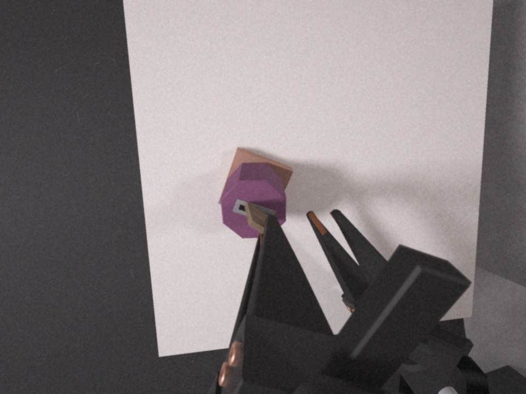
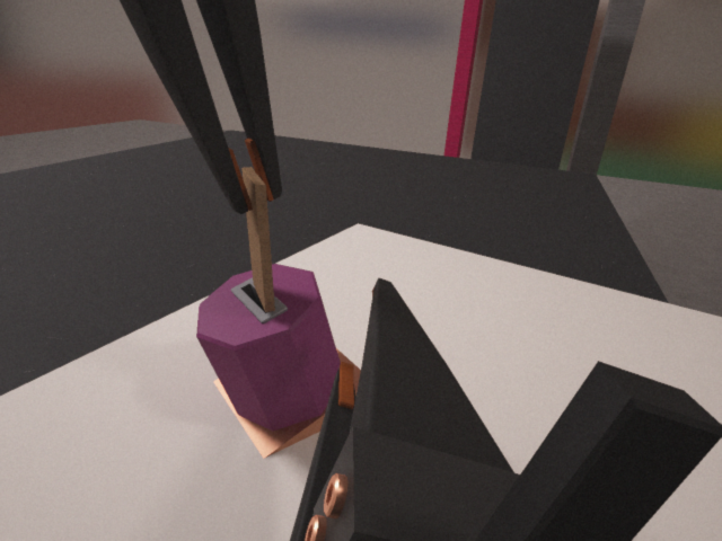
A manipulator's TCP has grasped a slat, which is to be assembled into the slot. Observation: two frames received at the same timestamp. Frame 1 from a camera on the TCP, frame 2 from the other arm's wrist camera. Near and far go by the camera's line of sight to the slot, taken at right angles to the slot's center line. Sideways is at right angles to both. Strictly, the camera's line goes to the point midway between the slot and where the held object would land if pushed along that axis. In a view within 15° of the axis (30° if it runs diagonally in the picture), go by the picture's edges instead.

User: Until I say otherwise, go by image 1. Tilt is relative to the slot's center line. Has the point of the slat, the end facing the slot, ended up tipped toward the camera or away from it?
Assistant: Away from it
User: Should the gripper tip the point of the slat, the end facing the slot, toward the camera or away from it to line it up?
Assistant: Toward the camera
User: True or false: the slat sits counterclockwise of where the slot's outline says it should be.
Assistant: False.
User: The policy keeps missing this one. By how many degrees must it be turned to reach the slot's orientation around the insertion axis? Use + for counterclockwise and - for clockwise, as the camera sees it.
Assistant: 13°
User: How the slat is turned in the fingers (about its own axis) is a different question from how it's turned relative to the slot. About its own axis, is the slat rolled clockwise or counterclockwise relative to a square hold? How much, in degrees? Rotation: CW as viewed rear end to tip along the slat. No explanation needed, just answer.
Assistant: Clockwise, 14 deg
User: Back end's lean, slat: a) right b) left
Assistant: a
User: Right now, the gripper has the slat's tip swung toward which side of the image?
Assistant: Left
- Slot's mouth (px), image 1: (254, 211)
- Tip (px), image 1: (258, 211)
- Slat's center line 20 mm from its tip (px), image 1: (261, 218)
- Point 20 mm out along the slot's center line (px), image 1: (253, 224)
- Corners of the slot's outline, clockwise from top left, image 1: (240, 204), (270, 214), (268, 219), (238, 209)
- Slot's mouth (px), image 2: (257, 297)
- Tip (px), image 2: (263, 296)
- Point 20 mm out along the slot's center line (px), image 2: (241, 258)
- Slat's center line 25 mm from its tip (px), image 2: (258, 241)
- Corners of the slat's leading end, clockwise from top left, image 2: (253, 284), (262, 282), (275, 311), (265, 312)
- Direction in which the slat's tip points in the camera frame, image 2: [-0.03, 0.88, 0.47]
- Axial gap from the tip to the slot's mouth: 1.0 mm
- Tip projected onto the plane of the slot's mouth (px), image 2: (264, 298)
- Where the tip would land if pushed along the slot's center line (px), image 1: (258, 211)
